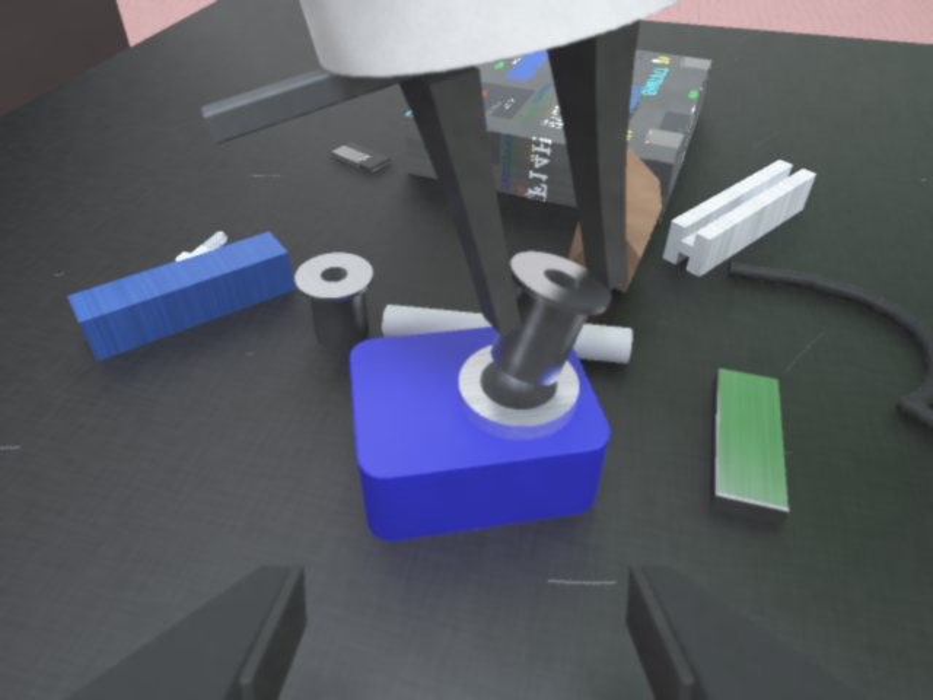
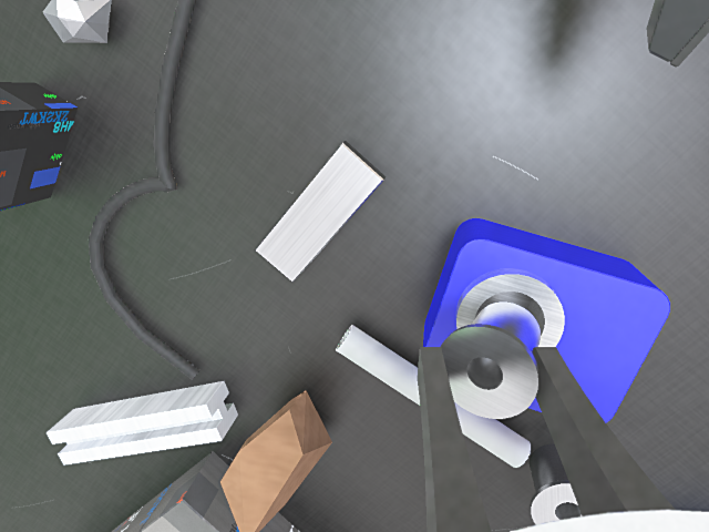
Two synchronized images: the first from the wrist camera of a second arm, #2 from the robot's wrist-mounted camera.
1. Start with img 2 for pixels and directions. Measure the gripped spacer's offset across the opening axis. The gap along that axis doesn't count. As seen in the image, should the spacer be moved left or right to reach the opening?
Right
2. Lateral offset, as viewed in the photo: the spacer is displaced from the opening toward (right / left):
Left
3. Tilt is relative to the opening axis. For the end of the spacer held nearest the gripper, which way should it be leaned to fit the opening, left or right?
right
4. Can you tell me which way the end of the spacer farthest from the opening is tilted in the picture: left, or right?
Left
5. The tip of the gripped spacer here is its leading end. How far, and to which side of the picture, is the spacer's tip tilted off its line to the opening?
18° to the right
